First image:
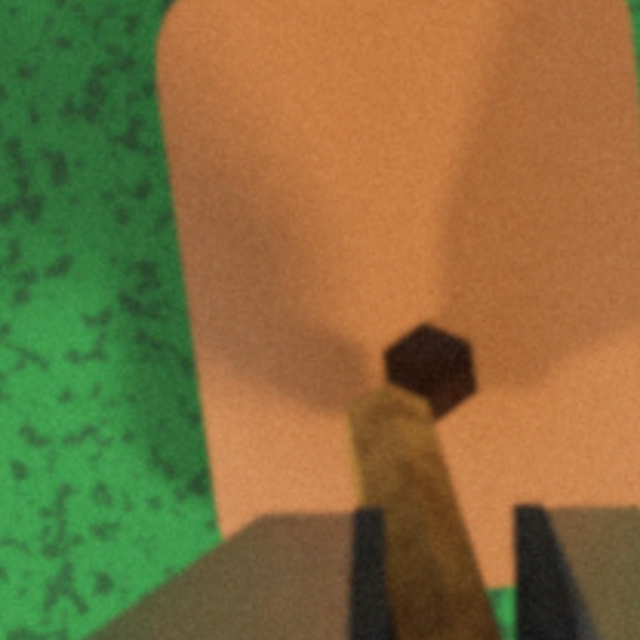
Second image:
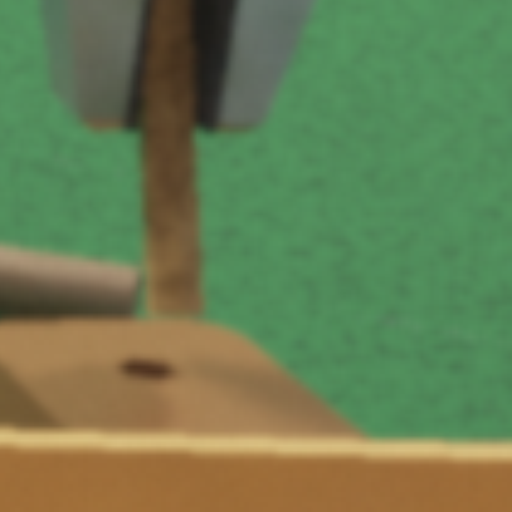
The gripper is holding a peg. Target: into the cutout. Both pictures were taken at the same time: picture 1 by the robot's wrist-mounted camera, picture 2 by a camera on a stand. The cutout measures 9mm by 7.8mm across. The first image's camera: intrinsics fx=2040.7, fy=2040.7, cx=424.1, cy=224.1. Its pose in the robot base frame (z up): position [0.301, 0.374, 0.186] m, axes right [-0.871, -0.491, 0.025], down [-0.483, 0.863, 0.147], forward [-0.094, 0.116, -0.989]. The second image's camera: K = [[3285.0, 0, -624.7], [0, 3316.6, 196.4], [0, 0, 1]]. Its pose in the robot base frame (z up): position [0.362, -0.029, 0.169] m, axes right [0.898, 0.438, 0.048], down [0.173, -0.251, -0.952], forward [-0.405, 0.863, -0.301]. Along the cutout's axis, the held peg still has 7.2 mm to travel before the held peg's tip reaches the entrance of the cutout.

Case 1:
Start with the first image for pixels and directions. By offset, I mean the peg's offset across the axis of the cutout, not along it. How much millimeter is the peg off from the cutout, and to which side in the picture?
4 mm to the left
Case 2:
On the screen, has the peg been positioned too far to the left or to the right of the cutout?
It has been positioned too far to the left.
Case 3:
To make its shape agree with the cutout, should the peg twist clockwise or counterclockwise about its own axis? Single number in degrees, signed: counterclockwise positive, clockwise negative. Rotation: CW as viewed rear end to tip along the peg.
6.0
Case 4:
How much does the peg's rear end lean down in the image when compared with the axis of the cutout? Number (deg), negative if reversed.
11.9
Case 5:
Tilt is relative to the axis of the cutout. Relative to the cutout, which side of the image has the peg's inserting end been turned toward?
Left
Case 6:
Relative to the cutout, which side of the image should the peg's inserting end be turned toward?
Right
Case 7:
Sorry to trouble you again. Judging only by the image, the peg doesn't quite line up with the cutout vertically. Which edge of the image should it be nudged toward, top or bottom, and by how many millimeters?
Top, 3 mm
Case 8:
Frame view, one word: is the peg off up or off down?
down
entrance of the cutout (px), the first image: (429, 372)
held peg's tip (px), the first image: (385, 424)
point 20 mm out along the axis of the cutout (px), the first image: (437, 430)
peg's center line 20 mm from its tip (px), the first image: (417, 542)
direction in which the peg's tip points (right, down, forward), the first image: [-0.13, -0.35, 0.93]
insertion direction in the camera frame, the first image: [-0.02, -0.15, 0.99]
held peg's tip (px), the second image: (175, 314)
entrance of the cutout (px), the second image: (148, 369)
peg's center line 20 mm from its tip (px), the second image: (168, 170)
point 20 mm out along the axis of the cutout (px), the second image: (165, 231)
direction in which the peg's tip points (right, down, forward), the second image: [0.08, 0.99, 0.10]
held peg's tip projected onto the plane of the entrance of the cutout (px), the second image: (169, 363)
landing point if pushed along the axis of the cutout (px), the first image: (385, 403)
